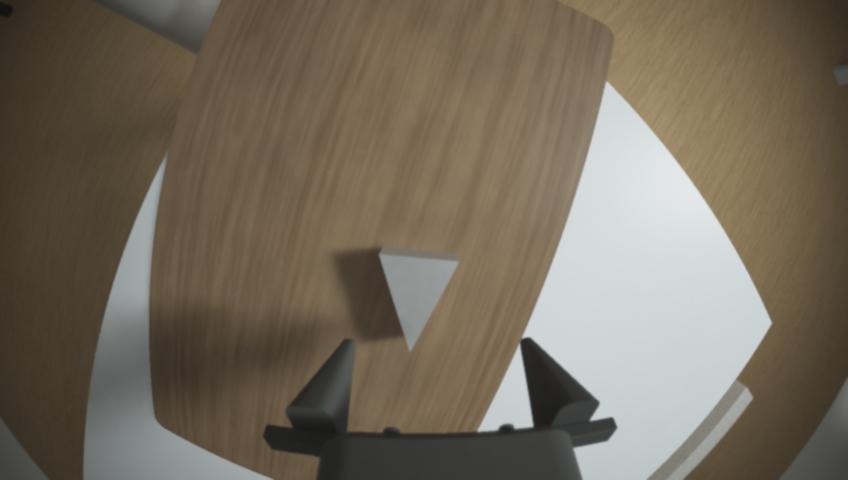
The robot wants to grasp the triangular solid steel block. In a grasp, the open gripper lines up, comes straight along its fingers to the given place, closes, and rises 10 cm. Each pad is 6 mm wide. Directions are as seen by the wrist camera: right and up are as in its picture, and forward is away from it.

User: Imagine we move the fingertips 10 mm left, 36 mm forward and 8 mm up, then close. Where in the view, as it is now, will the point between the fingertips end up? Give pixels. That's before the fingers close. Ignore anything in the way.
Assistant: (417, 310)

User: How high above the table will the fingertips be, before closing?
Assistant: 26 mm

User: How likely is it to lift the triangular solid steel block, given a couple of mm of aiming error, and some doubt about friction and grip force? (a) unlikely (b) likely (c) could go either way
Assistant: a

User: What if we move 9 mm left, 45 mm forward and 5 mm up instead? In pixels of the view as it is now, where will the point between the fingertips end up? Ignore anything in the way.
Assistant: (419, 312)

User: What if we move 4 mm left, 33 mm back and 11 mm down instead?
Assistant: (432, 402)

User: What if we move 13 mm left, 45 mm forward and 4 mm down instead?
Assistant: (412, 328)

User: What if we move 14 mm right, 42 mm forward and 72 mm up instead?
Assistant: (462, 189)

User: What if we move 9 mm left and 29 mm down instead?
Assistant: (418, 404)

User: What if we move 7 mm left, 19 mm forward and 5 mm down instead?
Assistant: (422, 343)

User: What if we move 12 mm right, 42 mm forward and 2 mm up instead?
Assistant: (457, 318)
